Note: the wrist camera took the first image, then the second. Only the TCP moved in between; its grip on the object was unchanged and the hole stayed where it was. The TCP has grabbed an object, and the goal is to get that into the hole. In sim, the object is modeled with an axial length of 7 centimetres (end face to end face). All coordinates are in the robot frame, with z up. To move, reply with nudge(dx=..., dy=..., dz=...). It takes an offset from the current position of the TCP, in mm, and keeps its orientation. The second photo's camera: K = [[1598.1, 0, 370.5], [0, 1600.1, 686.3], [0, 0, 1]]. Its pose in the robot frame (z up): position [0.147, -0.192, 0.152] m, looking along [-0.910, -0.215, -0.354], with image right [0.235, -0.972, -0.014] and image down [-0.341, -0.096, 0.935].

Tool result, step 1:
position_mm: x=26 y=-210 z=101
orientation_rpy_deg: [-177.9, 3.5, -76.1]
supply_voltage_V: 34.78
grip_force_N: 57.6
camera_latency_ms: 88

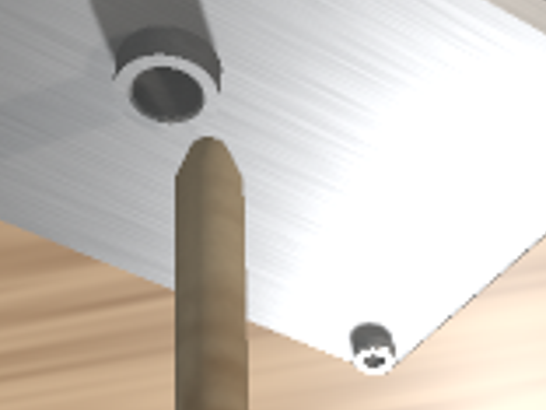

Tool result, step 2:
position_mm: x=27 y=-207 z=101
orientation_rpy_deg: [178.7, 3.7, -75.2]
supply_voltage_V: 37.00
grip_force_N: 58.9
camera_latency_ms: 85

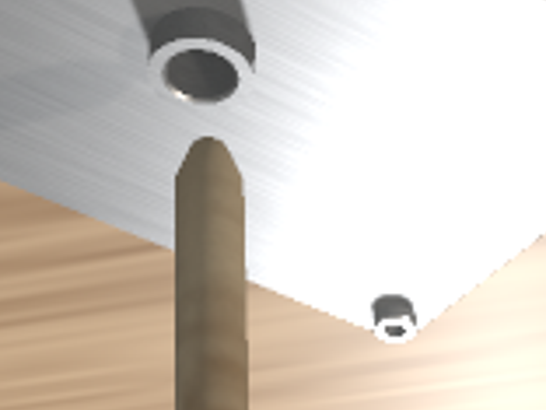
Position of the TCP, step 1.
x=26 y=-210 z=101
